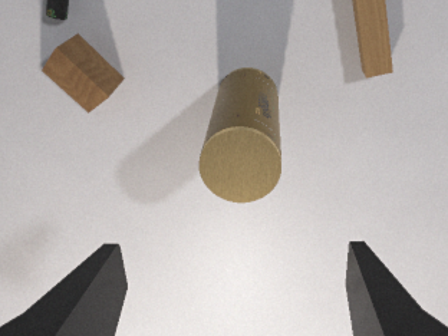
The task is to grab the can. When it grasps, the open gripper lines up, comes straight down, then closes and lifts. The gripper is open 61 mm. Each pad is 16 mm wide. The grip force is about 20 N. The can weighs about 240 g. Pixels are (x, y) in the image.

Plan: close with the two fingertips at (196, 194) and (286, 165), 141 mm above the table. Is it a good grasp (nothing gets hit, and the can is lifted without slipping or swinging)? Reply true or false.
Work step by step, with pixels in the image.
Way in: clear.
Between the pads: nothing. They close 7 mm short of it.
Answer: false
